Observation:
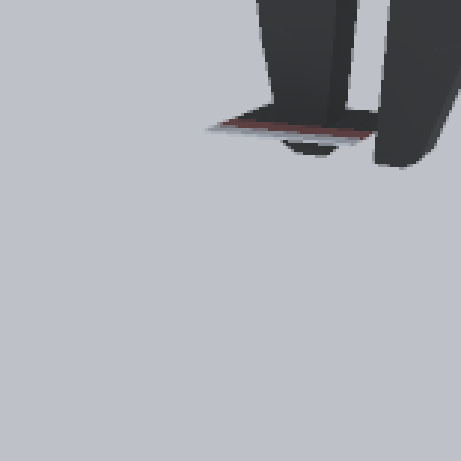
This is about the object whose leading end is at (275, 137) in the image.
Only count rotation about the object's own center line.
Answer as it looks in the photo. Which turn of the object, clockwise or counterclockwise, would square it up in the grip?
Clockwise

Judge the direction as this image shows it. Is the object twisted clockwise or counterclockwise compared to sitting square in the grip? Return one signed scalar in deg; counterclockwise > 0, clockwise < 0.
2.5
